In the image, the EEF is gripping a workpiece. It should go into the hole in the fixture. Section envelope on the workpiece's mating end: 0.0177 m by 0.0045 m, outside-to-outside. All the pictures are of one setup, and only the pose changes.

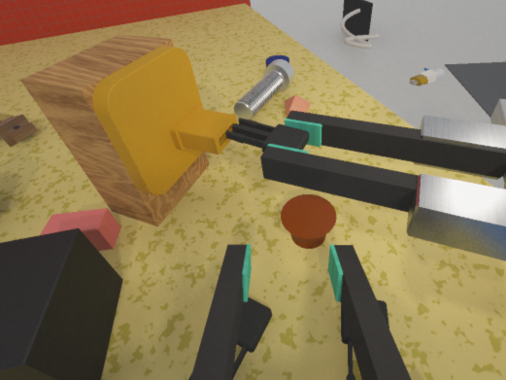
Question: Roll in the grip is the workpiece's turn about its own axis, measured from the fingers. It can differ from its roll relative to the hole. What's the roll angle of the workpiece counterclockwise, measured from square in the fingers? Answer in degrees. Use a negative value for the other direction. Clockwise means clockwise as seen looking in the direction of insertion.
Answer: 0
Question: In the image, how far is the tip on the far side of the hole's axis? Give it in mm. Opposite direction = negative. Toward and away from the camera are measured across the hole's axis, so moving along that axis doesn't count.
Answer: -3.4
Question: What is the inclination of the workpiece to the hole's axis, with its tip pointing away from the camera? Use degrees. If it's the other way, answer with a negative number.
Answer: 0
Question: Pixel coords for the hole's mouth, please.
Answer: (227, 134)

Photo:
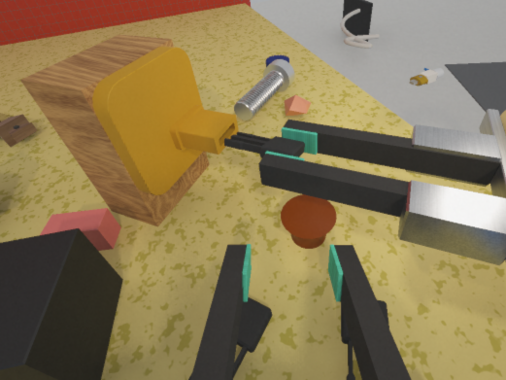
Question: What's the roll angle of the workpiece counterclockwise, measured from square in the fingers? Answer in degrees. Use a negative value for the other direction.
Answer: -18
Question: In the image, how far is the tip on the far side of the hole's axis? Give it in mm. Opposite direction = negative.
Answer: 1.8
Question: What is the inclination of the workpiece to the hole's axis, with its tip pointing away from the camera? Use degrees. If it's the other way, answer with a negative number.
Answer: 0
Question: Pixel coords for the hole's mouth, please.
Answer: (227, 134)

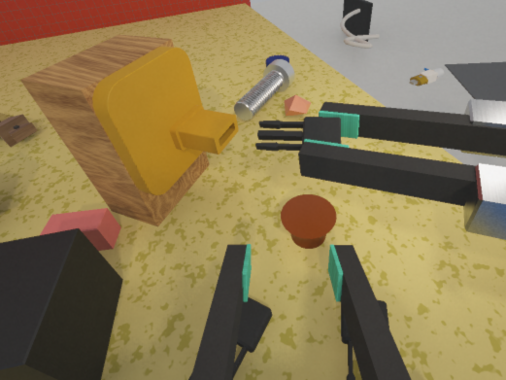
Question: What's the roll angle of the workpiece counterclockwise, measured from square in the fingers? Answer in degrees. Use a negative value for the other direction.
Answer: 17
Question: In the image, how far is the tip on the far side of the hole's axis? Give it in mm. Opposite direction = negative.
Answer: -12.0
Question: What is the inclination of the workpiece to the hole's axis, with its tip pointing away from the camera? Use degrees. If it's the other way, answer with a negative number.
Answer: -12
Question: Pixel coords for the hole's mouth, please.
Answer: (227, 134)

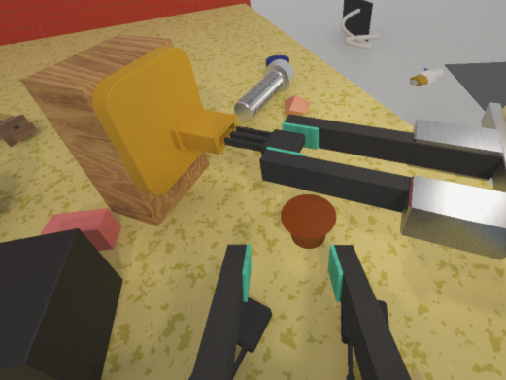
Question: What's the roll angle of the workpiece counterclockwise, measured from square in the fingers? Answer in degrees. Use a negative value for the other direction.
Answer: -7
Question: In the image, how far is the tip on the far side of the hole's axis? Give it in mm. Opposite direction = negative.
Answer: 0.1
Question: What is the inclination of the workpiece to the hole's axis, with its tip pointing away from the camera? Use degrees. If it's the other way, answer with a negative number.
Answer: -1
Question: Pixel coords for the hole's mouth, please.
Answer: (227, 134)

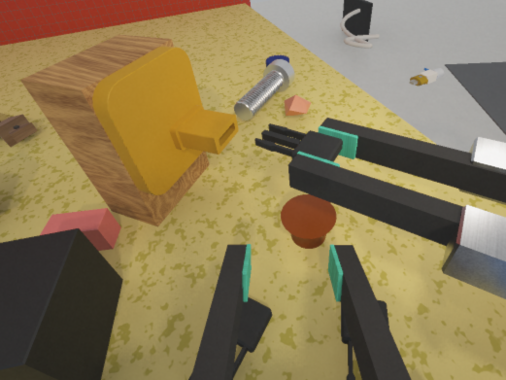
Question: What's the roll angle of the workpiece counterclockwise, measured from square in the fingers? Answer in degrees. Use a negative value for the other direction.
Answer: 3
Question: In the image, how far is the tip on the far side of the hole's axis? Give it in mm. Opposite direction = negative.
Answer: -3.6
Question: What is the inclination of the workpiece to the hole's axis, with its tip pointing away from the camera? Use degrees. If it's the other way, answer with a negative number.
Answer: 7
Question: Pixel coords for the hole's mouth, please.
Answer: (227, 134)

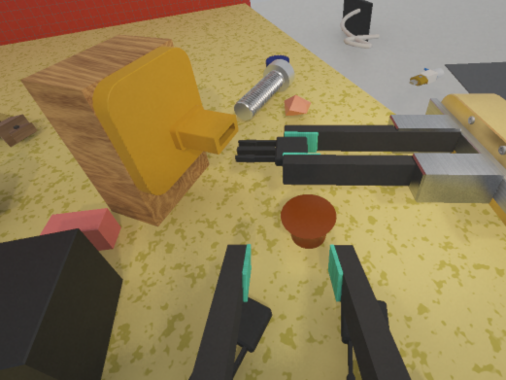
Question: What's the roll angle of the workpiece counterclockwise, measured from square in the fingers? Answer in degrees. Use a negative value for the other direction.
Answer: 9
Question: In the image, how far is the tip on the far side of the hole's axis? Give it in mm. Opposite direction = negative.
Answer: 6.7
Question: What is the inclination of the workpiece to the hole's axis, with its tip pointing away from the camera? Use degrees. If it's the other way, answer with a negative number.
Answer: -17
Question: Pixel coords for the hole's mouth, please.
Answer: (227, 134)

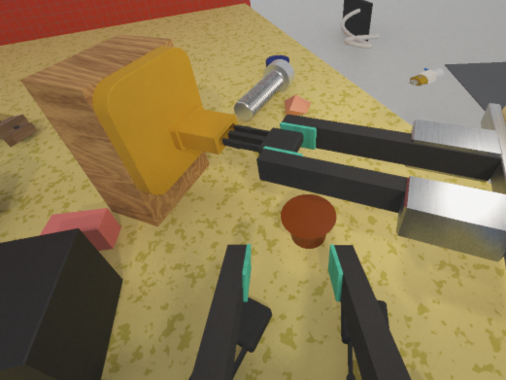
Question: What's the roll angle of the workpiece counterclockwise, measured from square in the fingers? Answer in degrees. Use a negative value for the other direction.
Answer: 0
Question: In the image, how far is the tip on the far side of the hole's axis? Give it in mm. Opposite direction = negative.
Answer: 0.0
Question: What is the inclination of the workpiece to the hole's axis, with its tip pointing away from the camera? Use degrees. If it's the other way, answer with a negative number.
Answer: 0
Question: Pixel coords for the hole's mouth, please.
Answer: (227, 134)

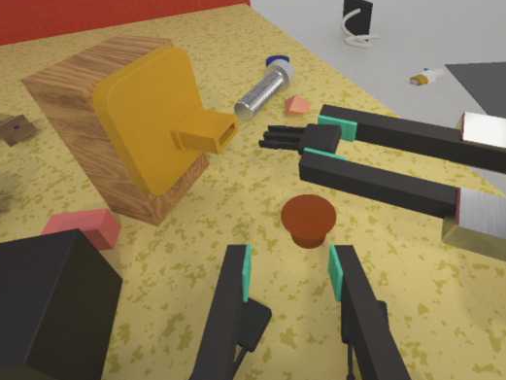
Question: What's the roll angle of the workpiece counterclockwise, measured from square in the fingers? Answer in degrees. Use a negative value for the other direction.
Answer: -9
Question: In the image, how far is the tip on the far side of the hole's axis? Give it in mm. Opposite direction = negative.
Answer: 3.3
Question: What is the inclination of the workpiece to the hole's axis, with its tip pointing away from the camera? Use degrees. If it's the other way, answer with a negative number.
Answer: 4
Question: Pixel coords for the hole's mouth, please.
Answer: (227, 134)
